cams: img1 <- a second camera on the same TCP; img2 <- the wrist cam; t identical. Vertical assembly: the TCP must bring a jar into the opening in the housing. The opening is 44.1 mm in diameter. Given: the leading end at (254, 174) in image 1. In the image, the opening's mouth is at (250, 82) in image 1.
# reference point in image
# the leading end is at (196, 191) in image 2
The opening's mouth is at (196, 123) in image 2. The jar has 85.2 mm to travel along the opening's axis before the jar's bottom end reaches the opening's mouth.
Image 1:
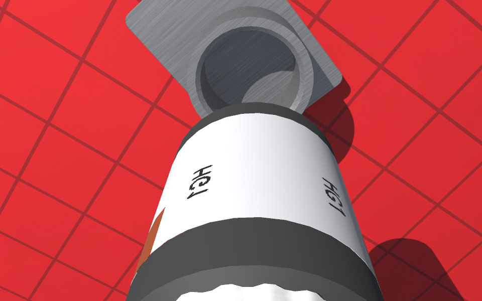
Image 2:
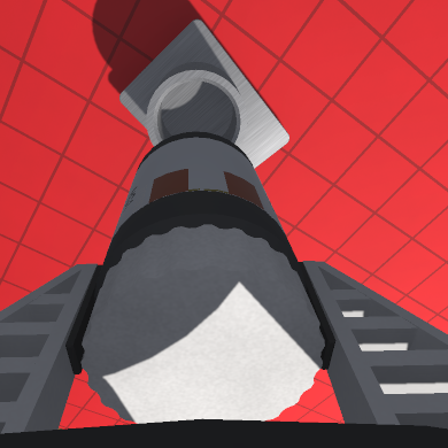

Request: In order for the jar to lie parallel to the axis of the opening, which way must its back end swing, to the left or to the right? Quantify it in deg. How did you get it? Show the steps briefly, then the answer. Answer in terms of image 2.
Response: Leading end at (196, 191)
50 mm back along its center line: (200, 281)
If it were straight, that would be at (195, 288)
The difference has a component of 5.2 px to the right
At about 4.5 px/mm, that's 5.2 / 4.5 = 1.2 mm
Its back end leans asin(1.2 / 50) = 1° that way, so its leading end points to the left
=> 1° left
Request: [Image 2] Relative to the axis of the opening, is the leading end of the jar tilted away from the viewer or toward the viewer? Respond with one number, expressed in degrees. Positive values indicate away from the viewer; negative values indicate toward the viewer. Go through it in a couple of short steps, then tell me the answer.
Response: Leading end at (196, 191)
50 mm back along its center line: (200, 281)
If it were straight, that would be at (195, 288)
The difference has a component of 6.2 px toward the viewer
At about 3.48 px/mm, that's 6.2 / 3.48 = 1.8 mm
Its back end leans asin(1.8 / 50) = 2° that way, so its leading end points away from the viewer
=> 2
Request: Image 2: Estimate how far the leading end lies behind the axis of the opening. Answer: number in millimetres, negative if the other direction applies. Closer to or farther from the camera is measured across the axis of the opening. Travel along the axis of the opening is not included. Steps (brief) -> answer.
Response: Image 2: leading end at (196, 191), opening at (196, 123)
Image 1: leading end at (254, 174), opening at (250, 82)
Let g be the gap along the axis, d the offset away from image 2's camera, and s the offset to the right in image 2
s ≈ -0.1 mm
In image 2 it looks 22.4 mm out along the axis: 0.26 g + 0.97 d = 22.4
In image 1 it looks 24.0 mm out along the axis: 0.28 g - 0.95 d - 0.09 s = 24.0
Solving: g = 85.9 mm, d = 0.1 mm
=> 0.1
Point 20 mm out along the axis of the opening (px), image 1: (250, 96)
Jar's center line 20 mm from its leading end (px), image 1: (254, 220)
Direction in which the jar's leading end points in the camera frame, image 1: [0.03, -0.47, 0.88]
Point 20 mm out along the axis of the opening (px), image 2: (196, 134)
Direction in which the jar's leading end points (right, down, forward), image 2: [-0.05, -0.47, 0.88]
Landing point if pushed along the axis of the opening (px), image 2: (196, 124)
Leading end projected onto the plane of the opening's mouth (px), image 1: (250, 82)
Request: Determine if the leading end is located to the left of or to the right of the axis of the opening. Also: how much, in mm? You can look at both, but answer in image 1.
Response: 0.1 mm right
